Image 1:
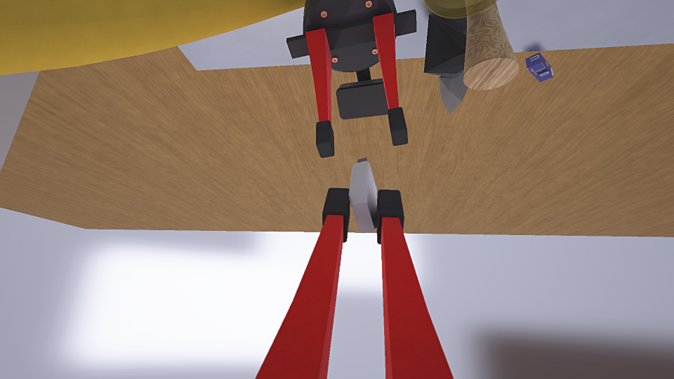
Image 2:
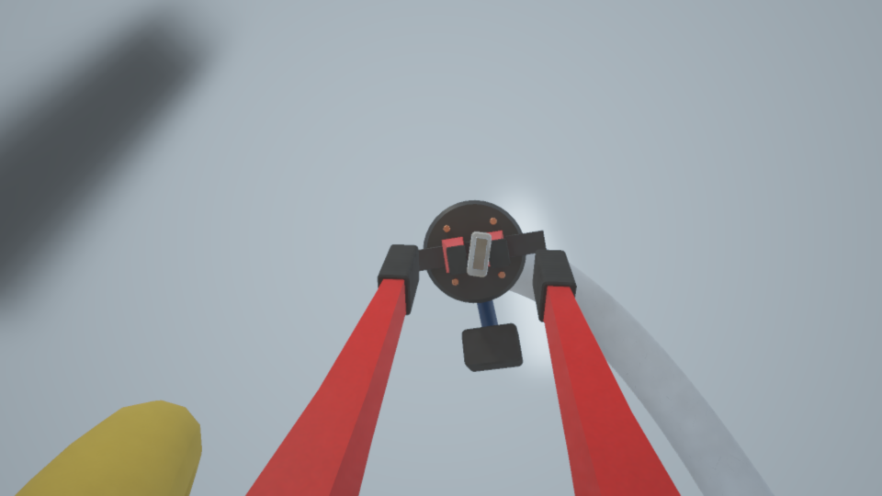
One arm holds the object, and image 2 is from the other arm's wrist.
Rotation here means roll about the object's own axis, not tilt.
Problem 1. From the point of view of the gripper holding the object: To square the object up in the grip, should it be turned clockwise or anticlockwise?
Clockwise
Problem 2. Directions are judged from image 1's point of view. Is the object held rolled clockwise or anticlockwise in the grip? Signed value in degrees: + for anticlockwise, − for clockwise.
17
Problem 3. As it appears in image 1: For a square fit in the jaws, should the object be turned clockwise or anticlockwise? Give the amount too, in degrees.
17° clockwise
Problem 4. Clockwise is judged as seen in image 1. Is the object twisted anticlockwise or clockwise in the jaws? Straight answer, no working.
Anticlockwise
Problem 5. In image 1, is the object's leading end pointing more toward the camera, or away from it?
Away
